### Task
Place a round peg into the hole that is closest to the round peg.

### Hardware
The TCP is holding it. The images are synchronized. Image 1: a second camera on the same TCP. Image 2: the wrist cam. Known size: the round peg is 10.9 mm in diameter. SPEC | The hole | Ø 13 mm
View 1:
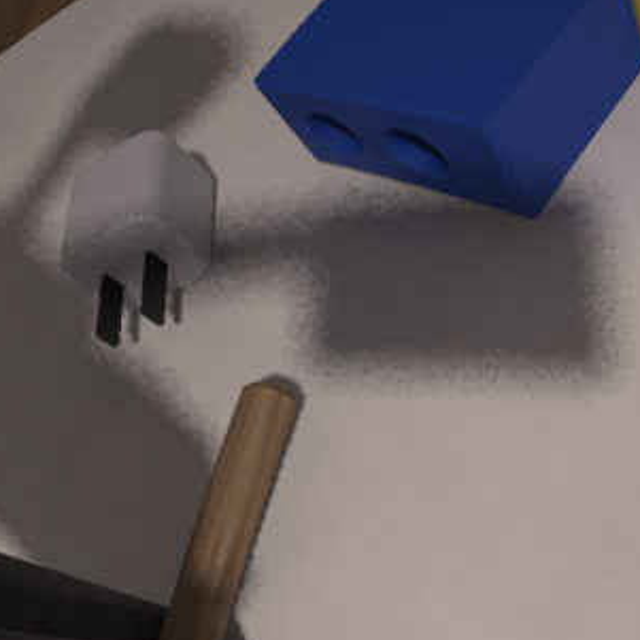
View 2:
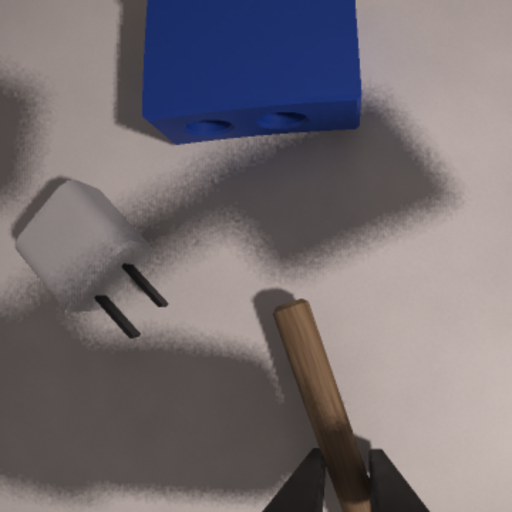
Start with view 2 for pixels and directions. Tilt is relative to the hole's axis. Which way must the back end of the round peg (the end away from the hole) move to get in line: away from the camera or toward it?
Away from the camera
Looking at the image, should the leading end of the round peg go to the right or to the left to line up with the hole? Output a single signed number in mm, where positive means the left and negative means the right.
-0.6
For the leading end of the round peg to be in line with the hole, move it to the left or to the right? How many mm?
right, 0.6 mm
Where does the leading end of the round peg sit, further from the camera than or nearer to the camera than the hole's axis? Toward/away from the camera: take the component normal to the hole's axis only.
further
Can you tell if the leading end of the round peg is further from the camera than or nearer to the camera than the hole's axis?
further
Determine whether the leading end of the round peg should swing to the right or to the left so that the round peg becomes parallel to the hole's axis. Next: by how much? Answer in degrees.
right, 15°
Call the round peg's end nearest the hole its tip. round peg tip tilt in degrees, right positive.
-15
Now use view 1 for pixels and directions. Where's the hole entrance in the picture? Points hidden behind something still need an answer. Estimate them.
[415, 153]
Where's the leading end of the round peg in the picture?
[273, 390]
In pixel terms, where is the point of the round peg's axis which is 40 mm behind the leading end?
[202, 598]
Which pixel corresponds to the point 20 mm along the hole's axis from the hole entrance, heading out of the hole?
[356, 234]
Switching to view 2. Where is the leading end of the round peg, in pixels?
[289, 302]
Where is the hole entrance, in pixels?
[282, 120]
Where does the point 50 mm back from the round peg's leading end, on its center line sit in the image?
[344, 463]
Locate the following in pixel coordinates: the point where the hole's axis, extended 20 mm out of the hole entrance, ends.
[285, 188]
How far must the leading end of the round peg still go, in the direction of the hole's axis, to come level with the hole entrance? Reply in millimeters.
51.9 mm
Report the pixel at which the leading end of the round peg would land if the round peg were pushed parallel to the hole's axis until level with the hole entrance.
[281, 127]
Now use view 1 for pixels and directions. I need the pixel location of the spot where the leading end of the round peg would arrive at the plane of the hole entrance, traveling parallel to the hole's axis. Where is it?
[422, 170]
